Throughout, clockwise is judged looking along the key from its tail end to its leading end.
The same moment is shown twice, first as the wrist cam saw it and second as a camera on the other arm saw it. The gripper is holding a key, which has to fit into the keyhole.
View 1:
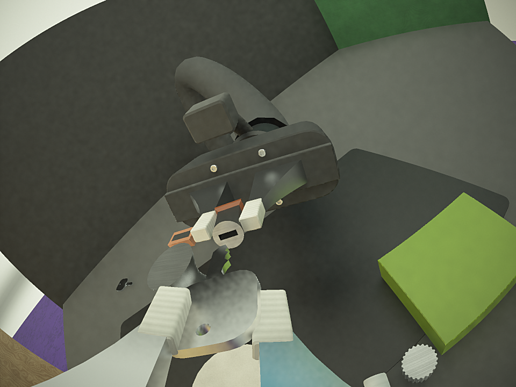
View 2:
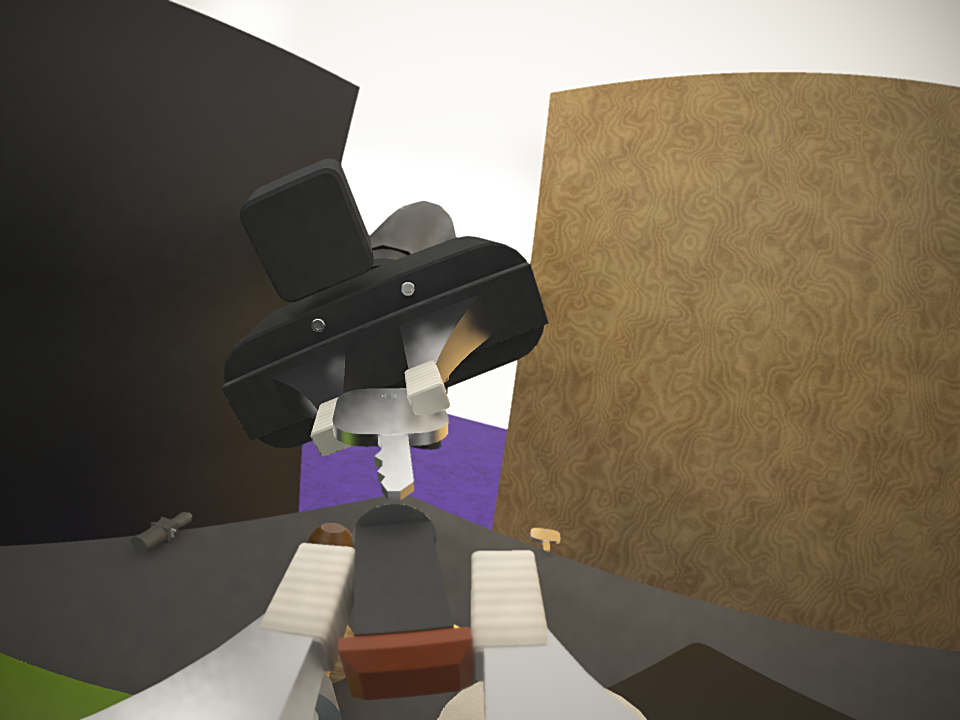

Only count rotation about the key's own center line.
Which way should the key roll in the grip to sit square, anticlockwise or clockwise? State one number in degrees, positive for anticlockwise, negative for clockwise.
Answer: -22
